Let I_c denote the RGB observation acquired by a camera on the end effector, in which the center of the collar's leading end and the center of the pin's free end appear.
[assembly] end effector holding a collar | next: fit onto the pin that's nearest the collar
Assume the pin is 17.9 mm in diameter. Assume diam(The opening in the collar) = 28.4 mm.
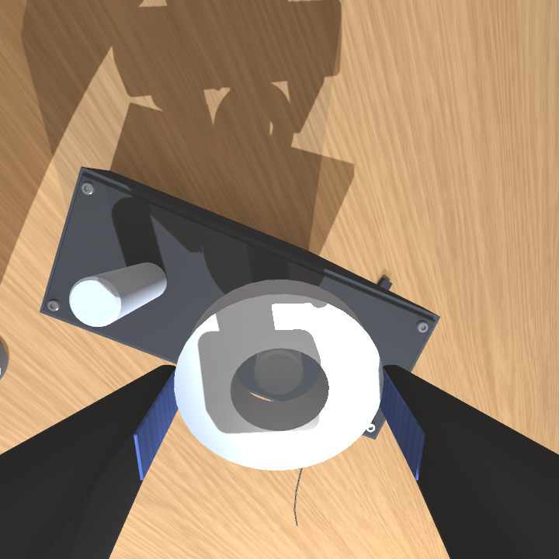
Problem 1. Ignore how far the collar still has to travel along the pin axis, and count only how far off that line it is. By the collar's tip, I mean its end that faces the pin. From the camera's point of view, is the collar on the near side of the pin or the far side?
The near side.
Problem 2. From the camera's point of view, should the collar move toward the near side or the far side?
Toward the far side.
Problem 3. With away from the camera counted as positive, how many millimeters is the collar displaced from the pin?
-7.1 mm
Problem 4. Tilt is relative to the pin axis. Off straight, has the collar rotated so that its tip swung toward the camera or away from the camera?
Toward the camera
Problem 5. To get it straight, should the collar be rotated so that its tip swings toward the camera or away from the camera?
Away from the camera
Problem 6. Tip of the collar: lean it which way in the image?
Right
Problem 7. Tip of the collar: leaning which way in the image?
Left
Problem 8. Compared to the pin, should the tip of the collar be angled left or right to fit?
Right.
